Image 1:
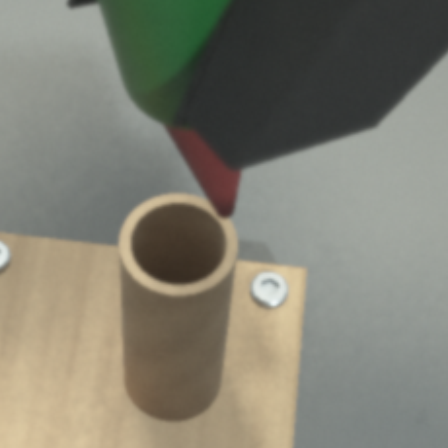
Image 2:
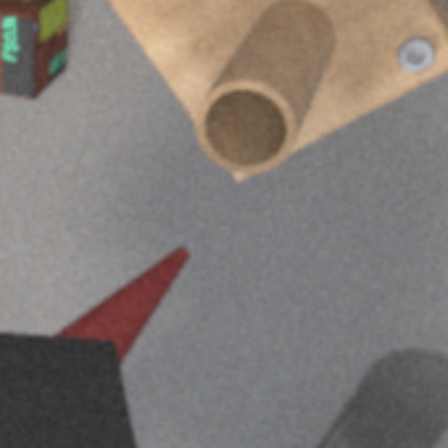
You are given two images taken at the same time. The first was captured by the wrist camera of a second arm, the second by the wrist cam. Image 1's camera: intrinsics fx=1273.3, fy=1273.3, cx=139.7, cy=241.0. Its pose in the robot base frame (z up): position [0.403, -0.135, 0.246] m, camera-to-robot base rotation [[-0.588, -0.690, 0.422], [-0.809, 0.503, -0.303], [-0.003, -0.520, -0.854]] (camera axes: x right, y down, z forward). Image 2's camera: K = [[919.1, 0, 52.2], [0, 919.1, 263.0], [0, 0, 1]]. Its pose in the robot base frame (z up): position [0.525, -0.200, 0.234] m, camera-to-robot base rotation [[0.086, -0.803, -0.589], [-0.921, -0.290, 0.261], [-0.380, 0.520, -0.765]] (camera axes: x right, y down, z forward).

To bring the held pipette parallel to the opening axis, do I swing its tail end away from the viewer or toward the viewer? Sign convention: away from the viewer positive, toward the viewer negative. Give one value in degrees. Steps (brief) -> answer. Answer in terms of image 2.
If it were straight, the held pipette would be seen about 35° from end-on
It's seen about 43° from end-on
Its tail end leans 43 - 35 = 8° away from the viewer, so its tip points toward the viewer
Answer: -8
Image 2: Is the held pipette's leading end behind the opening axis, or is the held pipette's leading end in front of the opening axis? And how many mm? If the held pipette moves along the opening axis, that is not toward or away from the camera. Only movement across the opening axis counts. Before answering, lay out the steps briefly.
Image 2: tip at [182, 253], opening at [244, 128]
Image 1: tip at [224, 209], opening at [178, 243]
Let g be the gap along the axis, d the offset away from image 2's camera, and s the offset to the right in image 2
s ≈ 0.6 mm
In image 2 it looks 17.9 mm out along the axis: 0.45 g + 0.89 d = 17.9
In image 1 it looks 3.7 mm out along the axis: 0.52 g - 0.77 d + 0.37 s = 3.7
Solving: g = 20.9 mm, d = 9.6 mm
Answer: Behind, 9.6 mm
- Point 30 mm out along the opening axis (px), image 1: [185, 89]
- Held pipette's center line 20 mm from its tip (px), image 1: [209, 125]
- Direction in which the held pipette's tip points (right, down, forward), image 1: [0.13, 0.35, 0.93]
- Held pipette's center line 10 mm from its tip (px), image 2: [144, 293]
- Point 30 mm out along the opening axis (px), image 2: [188, 232]
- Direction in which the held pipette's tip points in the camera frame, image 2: [0.57, -0.50, 0.65]
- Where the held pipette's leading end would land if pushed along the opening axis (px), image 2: [220, 181]
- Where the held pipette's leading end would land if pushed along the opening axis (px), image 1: [215, 305]
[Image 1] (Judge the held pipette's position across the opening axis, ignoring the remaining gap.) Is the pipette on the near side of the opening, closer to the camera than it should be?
Yes
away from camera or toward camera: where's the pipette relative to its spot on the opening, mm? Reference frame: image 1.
toward camera, 8.2 mm
